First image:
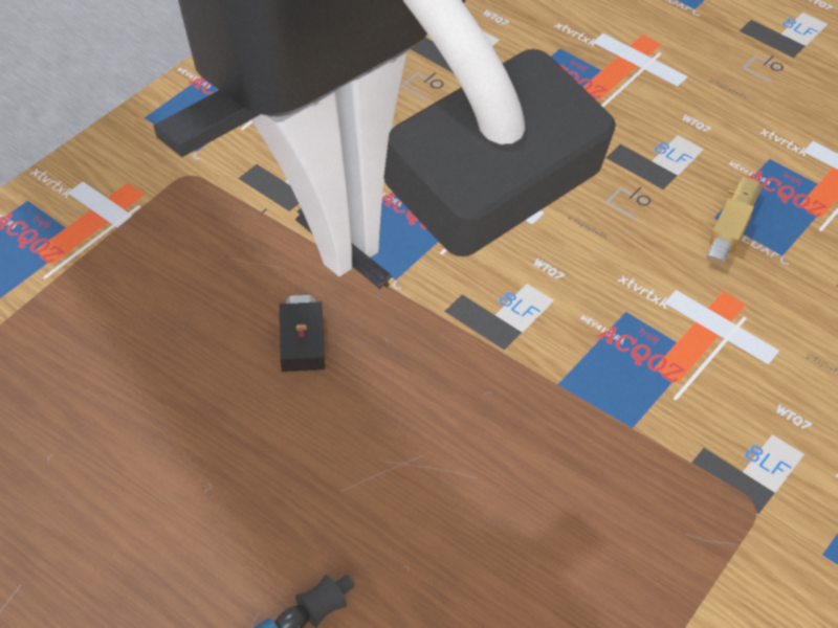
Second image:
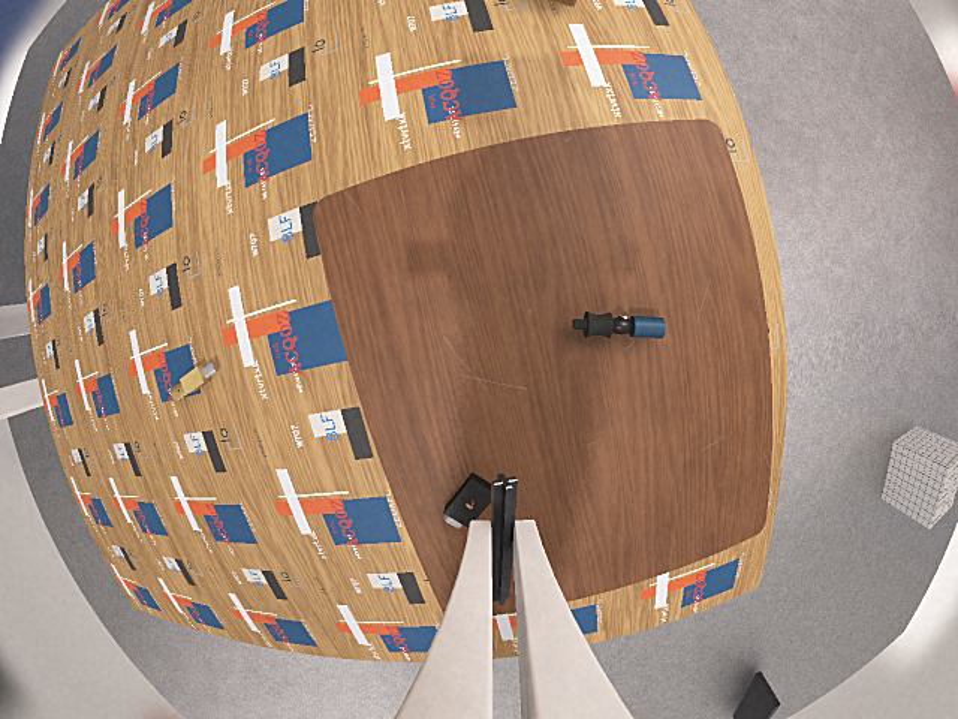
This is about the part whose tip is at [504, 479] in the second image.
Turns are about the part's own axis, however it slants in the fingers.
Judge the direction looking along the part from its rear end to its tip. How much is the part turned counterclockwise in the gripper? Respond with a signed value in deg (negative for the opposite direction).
-18.9
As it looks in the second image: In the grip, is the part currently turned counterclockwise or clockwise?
counterclockwise
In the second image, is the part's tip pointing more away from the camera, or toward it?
toward
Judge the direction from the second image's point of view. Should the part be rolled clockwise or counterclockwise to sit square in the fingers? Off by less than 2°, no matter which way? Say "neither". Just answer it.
clockwise
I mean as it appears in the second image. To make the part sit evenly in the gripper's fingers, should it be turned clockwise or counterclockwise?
clockwise
